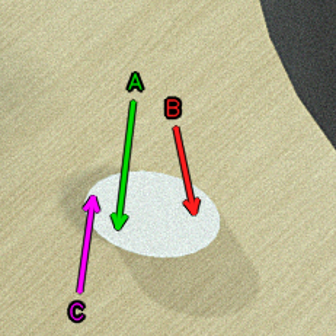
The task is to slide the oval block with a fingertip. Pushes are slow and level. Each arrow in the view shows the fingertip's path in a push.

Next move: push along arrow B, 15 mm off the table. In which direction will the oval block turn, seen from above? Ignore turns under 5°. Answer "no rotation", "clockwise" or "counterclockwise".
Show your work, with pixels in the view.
The push goes from (175, 128) to (193, 212).
In the view, it goes mostly down.
The center of mass is at (155, 213).
The push's line passes right of the center of mass.
Pushing down, right of the center of mass, turns it clockwise.
Answer: clockwise
